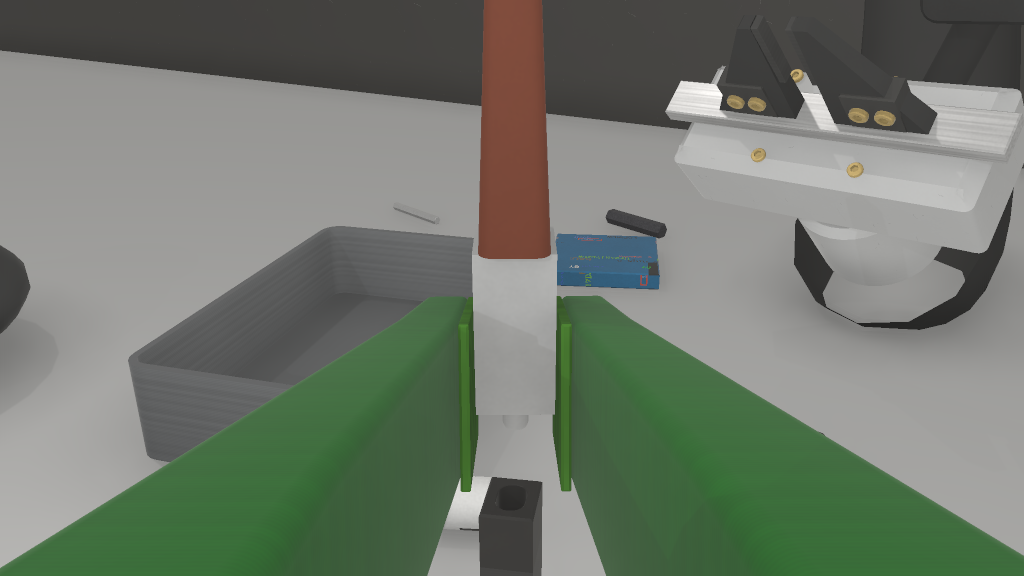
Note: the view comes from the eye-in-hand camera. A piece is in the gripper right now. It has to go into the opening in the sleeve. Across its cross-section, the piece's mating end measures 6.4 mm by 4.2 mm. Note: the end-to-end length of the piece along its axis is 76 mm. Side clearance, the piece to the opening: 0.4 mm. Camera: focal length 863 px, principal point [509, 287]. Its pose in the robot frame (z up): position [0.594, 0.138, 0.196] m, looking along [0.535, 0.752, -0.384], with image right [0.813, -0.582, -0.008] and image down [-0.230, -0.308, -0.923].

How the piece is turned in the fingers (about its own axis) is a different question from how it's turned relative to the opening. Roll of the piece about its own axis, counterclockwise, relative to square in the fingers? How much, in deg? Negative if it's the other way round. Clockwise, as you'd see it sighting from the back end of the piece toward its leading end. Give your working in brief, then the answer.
Across its leading end, its midline runs from [504, 420] to [526, 420]
Square in the fingers, that would run from [504, 420] to [526, 420]
So it's rolled about 0°
=> 0
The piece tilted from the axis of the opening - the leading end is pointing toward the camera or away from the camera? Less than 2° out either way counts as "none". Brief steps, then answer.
Leading end at [515, 420]
50 mm back along its center line: [513, 111]
If it were straight, that would be at [513, 111]
The difference has a component of 0.0 px toward the camera
At about 1.4 px/mm, that's 0.0 / 1.4 = 0.0 mm
Its back end leans asin(0.0 / 50) = 0° that way
=> none
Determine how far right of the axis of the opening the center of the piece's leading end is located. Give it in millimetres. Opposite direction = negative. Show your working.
Leading end at [515, 420], opening at [511, 497]
Gap along the axis ≈ 16.6 mm
Pushed straight in, it lands at [516, 505]
Its miss has a component of 4.5 px right
Scale that way ≈ 5.86 px/mm
Offset = 4.5 / 5.86 = 0.8 mm
=> +0.8
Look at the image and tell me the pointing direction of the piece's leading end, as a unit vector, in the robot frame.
[0.00, 0.00, -1.00]
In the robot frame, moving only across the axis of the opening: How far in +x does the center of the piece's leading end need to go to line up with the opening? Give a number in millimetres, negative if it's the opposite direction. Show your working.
Move right ≈ -0.8 mm, along [0.81, -0.58, 0.00]
Move away from the camera ≈ 2.4 mm, along [0.58, 0.81, 0.00]
x: -0.8 × 0.81 + 2.4 × 0.58 = 0.7 mm
=> +0.7
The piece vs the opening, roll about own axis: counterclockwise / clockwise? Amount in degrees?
10° counterclockwise
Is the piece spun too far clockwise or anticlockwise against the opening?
anticlockwise
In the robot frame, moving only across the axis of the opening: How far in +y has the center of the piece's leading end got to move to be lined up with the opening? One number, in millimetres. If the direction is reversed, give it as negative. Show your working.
Move right ≈ -0.8 mm, along [0.81, -0.58, 0.00]
Move away from the camera ≈ 2.4 mm, along [0.58, 0.81, 0.00]
y: -0.8 × -0.58 + 2.4 × 0.81 = 2.4 mm
=> +2.4
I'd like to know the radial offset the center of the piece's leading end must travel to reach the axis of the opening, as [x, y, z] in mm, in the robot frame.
[0.8, 2.4, 0.0]
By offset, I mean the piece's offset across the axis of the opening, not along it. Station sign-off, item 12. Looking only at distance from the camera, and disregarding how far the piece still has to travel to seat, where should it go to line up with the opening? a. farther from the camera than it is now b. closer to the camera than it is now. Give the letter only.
a
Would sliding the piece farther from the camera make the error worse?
No
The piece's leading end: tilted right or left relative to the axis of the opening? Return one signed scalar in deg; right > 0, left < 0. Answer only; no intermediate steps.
0
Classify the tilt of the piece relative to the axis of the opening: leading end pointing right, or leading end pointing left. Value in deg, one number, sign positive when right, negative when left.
0
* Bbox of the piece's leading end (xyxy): [504, 412, 526, 430]
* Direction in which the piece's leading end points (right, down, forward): [0.01, 0.92, 0.38]
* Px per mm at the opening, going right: 5.8
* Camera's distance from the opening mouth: 15.3 cm
